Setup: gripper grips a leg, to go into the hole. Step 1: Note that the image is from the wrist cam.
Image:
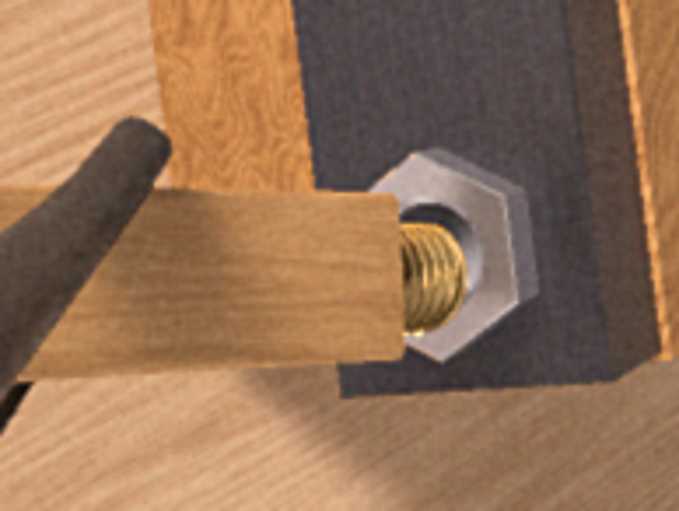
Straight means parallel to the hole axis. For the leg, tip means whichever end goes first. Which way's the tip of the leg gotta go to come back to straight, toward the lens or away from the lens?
Away
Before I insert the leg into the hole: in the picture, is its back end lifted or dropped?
Lifted
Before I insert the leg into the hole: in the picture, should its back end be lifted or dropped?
Dropped
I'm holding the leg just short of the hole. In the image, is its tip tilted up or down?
Down
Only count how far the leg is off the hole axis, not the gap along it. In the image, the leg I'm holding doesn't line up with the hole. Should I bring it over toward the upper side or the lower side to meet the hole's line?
upper
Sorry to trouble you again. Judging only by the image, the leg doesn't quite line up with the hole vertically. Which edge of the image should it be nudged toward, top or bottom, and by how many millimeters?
Top, 3.0 mm
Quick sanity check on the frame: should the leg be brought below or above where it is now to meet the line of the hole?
Above
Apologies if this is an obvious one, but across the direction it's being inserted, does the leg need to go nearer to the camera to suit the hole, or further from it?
further
